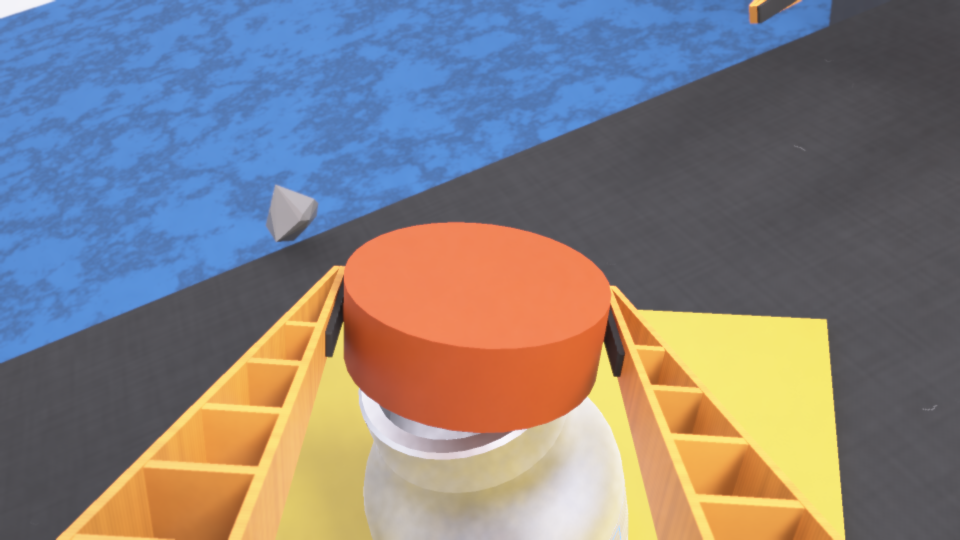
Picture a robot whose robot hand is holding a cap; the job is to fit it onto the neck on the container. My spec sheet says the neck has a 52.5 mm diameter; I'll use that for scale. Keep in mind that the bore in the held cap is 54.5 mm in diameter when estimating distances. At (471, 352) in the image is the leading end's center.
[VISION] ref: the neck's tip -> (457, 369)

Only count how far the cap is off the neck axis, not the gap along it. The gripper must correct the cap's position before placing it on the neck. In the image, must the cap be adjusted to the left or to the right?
To the left
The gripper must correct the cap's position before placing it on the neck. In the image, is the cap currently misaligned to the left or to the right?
To the right
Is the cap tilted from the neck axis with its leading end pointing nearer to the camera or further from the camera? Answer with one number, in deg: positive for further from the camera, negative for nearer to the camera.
-10.3
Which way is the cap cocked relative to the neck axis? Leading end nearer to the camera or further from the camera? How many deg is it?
10.3° nearer
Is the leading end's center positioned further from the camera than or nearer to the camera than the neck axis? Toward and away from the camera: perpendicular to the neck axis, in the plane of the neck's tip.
nearer
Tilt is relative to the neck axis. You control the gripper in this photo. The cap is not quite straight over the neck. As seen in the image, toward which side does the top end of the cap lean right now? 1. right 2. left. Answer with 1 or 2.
1
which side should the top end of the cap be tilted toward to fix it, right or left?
left
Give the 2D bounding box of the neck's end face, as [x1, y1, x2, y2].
[361, 300, 556, 452]
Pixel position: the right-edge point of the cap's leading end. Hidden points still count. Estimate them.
(590, 348)
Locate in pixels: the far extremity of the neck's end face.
(439, 305)
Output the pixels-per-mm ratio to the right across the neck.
4.0
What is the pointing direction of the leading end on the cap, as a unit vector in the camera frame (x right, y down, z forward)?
[-0.08, 0.89, 0.45]
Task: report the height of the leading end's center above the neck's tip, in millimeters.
13
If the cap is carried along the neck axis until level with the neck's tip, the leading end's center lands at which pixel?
(481, 389)
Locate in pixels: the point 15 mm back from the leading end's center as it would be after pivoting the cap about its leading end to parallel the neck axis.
(457, 306)
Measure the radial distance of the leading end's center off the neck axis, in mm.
10
